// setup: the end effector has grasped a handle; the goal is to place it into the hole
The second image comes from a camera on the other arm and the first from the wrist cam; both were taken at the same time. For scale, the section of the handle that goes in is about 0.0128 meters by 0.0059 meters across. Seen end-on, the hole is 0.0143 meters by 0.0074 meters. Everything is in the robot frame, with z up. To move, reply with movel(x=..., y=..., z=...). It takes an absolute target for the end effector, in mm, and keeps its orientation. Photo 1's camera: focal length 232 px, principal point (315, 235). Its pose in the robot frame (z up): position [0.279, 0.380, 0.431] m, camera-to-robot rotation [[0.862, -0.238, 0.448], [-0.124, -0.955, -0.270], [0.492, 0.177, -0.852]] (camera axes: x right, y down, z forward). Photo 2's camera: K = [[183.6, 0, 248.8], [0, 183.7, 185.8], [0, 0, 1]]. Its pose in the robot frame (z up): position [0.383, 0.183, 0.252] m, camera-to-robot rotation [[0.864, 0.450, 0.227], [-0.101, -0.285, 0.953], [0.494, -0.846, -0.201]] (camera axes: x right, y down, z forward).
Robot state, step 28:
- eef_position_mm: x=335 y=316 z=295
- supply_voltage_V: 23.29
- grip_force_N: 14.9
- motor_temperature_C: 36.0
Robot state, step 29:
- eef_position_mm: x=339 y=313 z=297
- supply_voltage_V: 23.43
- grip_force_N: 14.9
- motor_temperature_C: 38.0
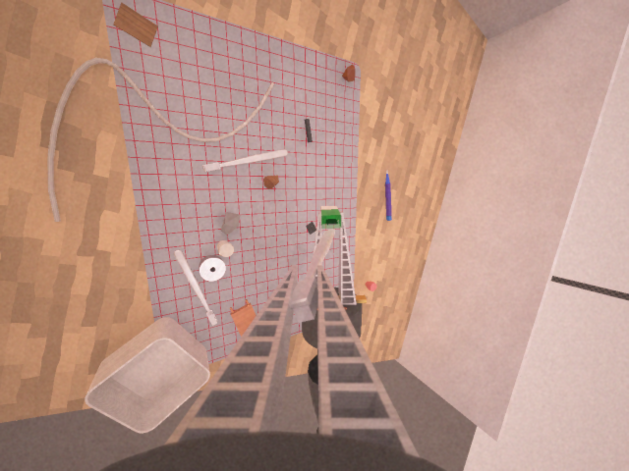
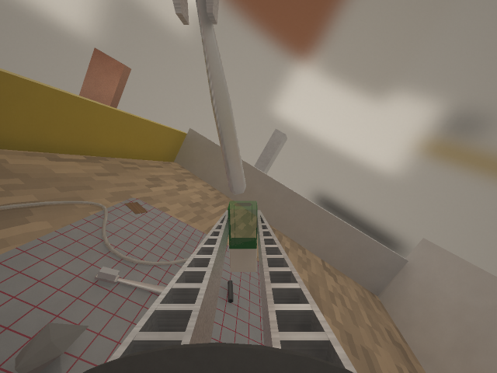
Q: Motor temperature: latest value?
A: 38.0 C
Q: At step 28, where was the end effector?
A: x=335 y=316 z=295
